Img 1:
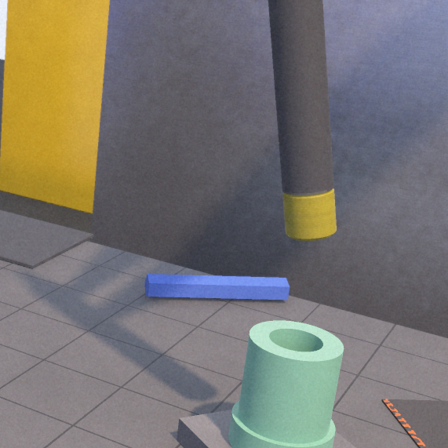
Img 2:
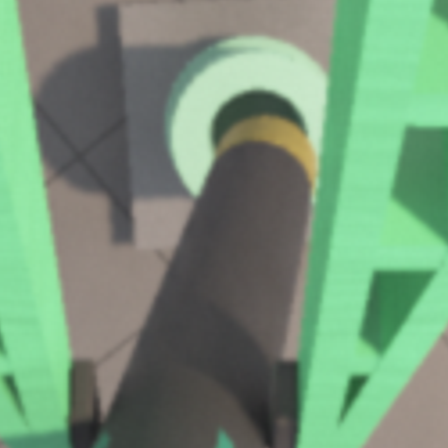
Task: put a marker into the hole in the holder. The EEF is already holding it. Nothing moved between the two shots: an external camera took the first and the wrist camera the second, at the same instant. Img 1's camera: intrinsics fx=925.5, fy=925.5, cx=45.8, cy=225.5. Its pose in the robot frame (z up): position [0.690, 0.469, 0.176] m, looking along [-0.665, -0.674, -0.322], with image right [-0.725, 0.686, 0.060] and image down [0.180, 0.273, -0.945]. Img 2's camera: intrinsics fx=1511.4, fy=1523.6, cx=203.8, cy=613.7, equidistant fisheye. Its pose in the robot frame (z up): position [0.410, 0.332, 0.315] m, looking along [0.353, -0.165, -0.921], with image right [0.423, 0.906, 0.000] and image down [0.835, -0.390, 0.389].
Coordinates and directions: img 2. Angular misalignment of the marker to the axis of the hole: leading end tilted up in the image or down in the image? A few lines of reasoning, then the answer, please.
Leading end at [266, 164]
50 mm back along its center line: [233, 276]
If it were straight, that would be at [283, 207]
The difference has a component of 70.1 px down in the image
At about 8.22 px/mm, that's 70.1 / 8.22 = 8.5 mm
Its tail end leans asin(8.5 / 50) = 10° that way, so its leading end points up in the image
Answer: Up
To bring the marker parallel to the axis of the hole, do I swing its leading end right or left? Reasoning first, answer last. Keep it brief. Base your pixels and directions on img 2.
Leading end at [266, 164]
50 mm back along its center line: [233, 276]
If it were straight, that would be at [283, 207]
The difference has a component of 49.5 px left
At about 8.33 px/mm, that's 49.5 / 8.33 = 5.9 mm
Its tail end leans asin(5.9 / 50) = 7° that way, so its leading end points right
Answer: Left
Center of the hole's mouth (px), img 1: [296, 339]
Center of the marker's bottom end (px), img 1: [311, 234]
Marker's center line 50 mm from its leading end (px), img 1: [300, 75]
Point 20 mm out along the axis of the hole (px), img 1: [305, 283]
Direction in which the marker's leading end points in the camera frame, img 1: [0.14, 0.95, 0.26]
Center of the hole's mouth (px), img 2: [258, 138]
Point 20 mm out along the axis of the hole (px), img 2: [262, 148]
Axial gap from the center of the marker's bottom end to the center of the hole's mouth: 36.8 mm
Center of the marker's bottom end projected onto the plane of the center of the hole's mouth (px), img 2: [258, 142]
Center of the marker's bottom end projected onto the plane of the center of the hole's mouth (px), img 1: [293, 340]
